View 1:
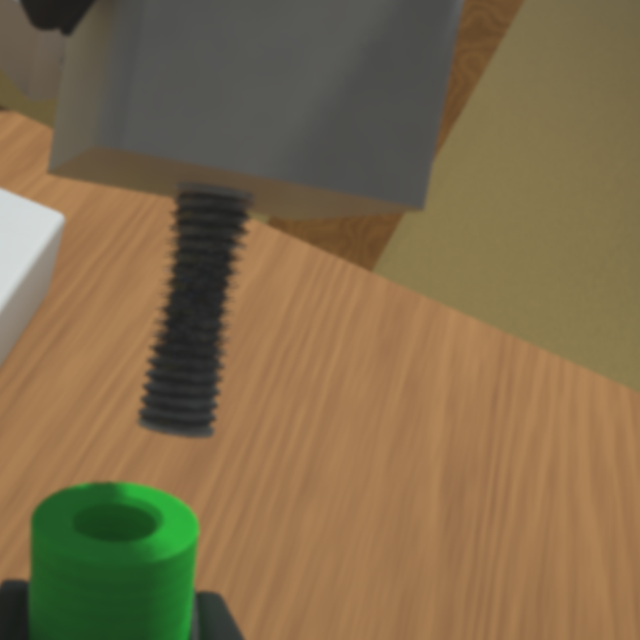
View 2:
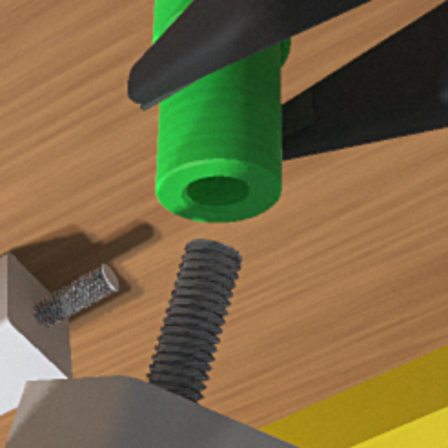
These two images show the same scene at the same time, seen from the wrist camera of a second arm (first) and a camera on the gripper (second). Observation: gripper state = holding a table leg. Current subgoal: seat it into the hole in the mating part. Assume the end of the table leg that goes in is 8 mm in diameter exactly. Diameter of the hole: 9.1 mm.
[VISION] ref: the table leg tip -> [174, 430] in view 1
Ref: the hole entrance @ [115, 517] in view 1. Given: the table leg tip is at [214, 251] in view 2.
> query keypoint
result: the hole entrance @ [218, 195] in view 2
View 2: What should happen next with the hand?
Swing the table leg's rear end 14° right and 4° closer to the camera, pivoting on its tip. Move the table leg 6.8 mm farther from the camera. Then push it straight in.
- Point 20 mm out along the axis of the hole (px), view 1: [124, 338]
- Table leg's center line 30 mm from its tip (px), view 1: [227, 116]
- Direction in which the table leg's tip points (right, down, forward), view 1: [-0.16, 0.98, 0.14]
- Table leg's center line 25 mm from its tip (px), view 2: [161, 431]
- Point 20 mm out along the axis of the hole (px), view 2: [215, 325]
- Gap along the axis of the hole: 12.2 mm
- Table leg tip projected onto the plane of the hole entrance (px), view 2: [216, 170]
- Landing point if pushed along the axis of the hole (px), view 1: [166, 539]
